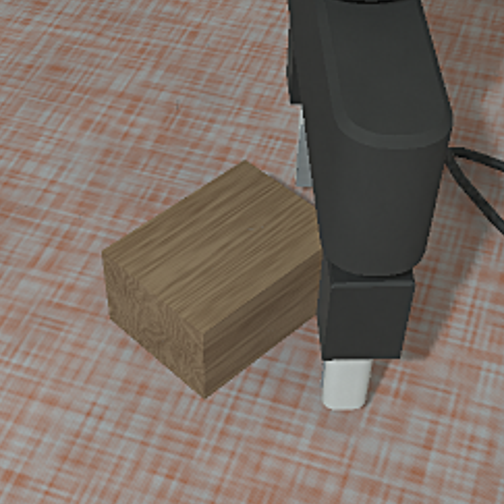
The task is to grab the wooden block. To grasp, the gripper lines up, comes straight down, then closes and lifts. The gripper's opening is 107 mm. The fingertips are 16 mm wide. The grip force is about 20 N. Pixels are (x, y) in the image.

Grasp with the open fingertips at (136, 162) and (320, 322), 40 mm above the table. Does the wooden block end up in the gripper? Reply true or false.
false
